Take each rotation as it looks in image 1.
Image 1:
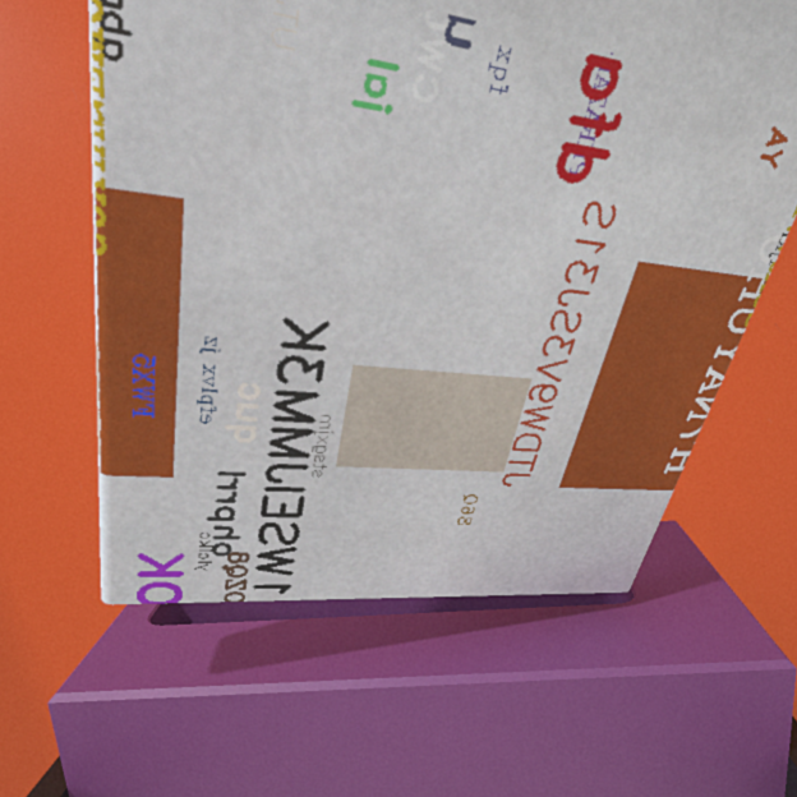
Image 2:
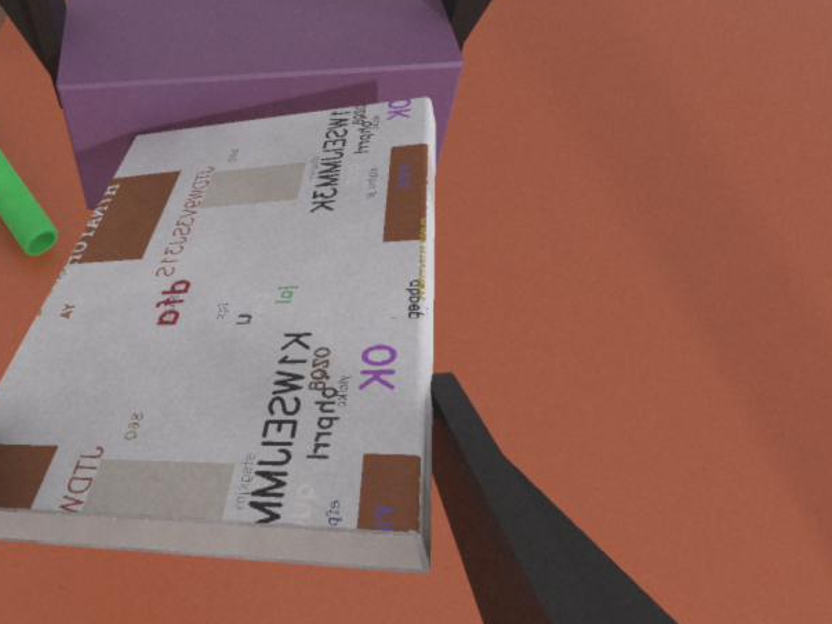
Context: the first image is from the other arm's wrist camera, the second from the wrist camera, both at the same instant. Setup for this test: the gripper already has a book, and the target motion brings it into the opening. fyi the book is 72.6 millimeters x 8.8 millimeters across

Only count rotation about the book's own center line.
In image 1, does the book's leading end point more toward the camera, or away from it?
away
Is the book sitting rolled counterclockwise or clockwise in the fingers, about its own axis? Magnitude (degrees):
counterclockwise, 14°
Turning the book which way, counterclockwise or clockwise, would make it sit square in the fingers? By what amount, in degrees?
clockwise, 14°
